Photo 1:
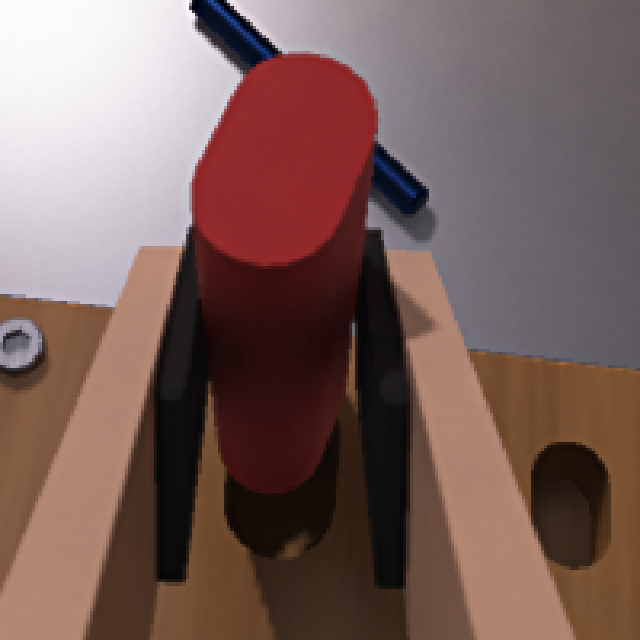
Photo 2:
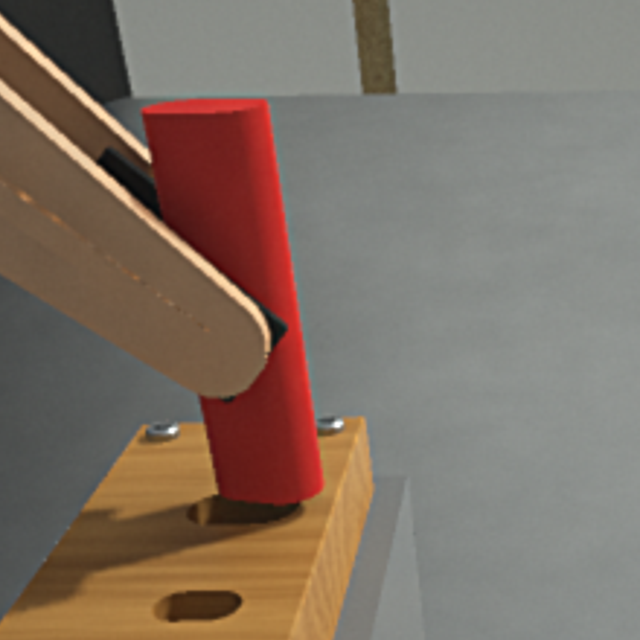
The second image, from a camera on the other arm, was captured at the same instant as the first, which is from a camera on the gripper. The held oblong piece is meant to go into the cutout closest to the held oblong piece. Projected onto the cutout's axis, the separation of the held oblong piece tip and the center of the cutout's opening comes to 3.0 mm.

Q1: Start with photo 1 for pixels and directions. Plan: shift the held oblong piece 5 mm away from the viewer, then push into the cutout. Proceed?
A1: No. That move goes the wrong way. Roll the held oblong piece 16 deg anticlockwise, as seen from its back end. Shift the held oblong piece 5 mm toward the viewer. Then slide it straight in.
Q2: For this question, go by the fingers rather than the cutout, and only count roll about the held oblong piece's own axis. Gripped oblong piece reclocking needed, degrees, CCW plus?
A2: +22°
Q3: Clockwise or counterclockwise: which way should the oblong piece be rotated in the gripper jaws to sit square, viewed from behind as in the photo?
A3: Counterclockwise
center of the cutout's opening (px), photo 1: (282, 467)
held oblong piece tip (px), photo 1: (282, 409)
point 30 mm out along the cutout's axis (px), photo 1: (284, 353)
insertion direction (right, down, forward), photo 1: [0.02, 0.58, 0.81]
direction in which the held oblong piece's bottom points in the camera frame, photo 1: [0.02, 0.58, 0.81]
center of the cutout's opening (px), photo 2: (243, 507)
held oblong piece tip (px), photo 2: (270, 486)
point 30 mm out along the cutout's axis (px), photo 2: (204, 305)
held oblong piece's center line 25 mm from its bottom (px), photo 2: (241, 317)
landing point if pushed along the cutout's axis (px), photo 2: (274, 505)
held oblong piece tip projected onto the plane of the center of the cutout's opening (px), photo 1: (282, 419)
